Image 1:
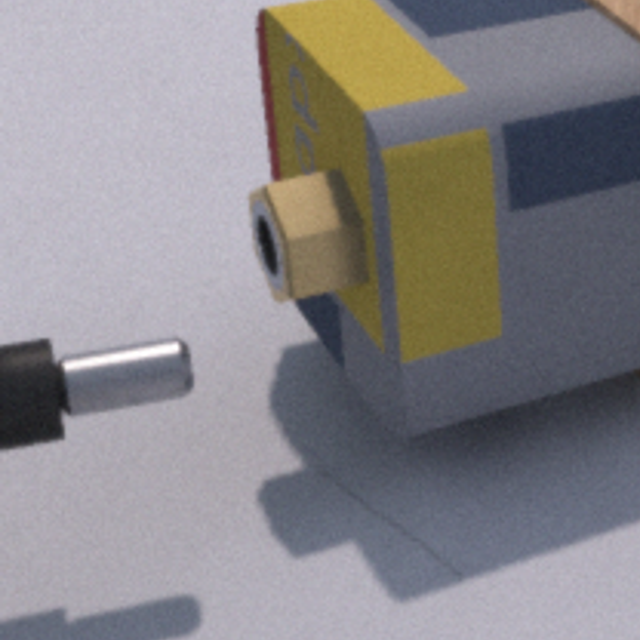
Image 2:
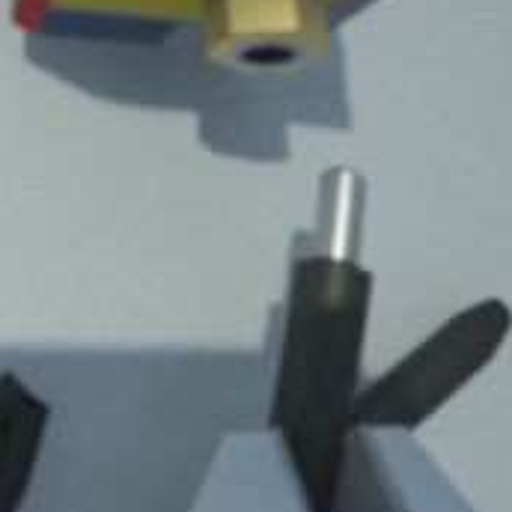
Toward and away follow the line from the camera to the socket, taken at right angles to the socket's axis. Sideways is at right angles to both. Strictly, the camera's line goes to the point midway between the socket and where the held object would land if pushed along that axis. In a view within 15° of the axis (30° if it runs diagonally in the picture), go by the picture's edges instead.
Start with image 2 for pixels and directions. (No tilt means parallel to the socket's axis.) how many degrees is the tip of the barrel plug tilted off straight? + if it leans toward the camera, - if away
-5°
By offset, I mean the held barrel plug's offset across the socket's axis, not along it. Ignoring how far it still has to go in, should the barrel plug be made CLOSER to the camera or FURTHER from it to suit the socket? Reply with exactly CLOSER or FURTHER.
CLOSER
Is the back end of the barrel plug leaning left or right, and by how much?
Left, 8°
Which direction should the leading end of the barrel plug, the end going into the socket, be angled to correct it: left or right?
left
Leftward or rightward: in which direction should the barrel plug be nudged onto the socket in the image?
Leftward
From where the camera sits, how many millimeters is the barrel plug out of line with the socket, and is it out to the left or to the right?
7.5 mm, to the right
